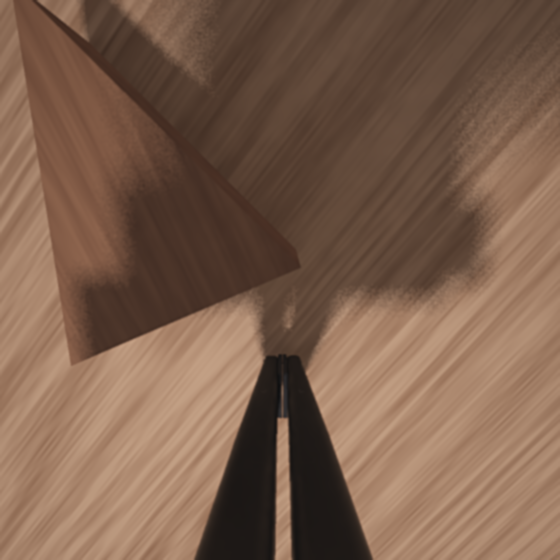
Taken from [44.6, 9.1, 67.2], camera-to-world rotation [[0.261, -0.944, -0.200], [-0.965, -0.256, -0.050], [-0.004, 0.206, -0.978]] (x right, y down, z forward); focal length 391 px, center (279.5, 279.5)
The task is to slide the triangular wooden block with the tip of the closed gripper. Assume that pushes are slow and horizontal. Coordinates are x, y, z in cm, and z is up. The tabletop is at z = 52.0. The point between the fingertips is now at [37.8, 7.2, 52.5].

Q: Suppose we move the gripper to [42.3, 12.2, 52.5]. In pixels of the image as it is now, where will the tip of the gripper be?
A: [185, 235]

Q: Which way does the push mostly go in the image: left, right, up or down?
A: up

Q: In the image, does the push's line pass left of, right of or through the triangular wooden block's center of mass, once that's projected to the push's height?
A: Through it

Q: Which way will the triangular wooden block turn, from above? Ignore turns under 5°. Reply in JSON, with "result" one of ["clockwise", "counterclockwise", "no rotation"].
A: {"result": "no rotation"}

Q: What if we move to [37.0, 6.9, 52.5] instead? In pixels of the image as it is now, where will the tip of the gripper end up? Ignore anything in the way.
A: [283, 394]

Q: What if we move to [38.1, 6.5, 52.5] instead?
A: [301, 373]

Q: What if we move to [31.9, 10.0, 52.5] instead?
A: [182, 482]

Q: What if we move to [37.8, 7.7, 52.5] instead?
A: [271, 371]
